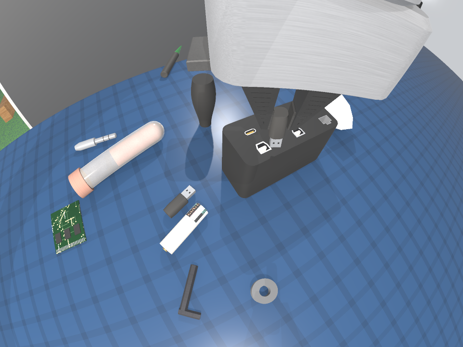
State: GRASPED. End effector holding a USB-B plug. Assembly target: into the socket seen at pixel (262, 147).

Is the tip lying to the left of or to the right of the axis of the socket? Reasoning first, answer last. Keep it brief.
Tip at (274, 143), socket at (262, 147)
Gap along the axis ≈ 7.8 mm
Pushed straight in, it lands at (272, 149)
Its miss has a component of 10.0 px to the right
Scale that way ≈ 1.28 px/mm
Offset = 10.0 / 1.28 = 7.8 mm
Answer: right
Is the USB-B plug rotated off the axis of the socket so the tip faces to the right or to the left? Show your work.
Tip at (274, 143)
30 mm back along its center line: (279, 117)
If it were straight, that would be at (284, 114)
The difference has a component of 4.3 px to the left
At about 1.56 px/mm, that's 4.3 / 1.56 = 2.8 mm
Its upper end leans asin(2.8 / 30) = 5° that way, so its tip points to the right
Answer: right
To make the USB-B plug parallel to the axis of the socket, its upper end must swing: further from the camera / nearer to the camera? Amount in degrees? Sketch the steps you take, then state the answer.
If it were straight, the USB-B plug would be seen about 41° from end-on
It's seen about 35° from end-on
Its upper end leans 41 - 35 = 6° nearer to the camera, so its tip points further from the camera
Answer: 6 degrees further
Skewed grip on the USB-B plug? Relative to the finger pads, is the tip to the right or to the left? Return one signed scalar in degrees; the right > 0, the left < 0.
4
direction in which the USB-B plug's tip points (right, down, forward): [0.07, 0.44, 0.89]
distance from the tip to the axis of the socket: 7.9 mm
